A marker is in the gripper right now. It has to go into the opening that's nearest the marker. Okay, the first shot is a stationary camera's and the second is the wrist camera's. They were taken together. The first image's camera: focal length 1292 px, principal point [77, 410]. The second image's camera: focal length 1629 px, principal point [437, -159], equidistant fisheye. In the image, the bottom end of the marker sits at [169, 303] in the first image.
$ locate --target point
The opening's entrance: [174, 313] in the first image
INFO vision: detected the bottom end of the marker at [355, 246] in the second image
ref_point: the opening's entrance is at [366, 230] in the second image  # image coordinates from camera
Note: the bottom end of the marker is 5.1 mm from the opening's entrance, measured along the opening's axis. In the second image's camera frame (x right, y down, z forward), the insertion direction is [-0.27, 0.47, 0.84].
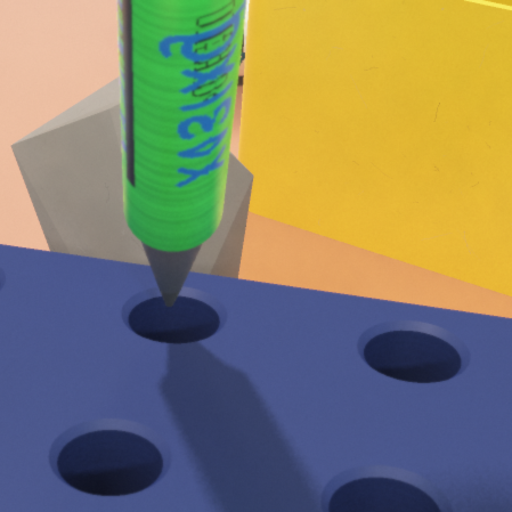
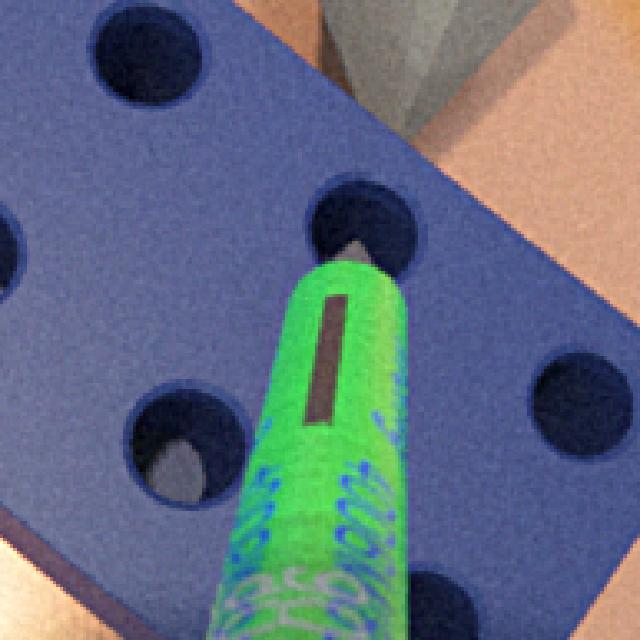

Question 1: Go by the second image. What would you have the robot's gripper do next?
Tilt the marker's back end 13° to the right and 30° toward the top of the picture, pivoting on its lower end. Shift the marker 2.7 mm to the right and 3.9 mm toward the top of the picture. Then guide it straight in.
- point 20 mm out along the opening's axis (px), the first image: [178, 211]
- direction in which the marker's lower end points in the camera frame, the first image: [0.05, 0.34, 0.94]
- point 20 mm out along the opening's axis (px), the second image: [401, 191]
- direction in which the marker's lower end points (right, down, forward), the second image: [-0.02, -0.01, 1.00]
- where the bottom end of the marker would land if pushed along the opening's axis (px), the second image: [347, 255]
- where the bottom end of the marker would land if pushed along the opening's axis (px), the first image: [168, 328]
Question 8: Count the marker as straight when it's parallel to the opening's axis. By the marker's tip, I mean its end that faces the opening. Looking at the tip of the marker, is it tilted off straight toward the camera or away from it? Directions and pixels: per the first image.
Away
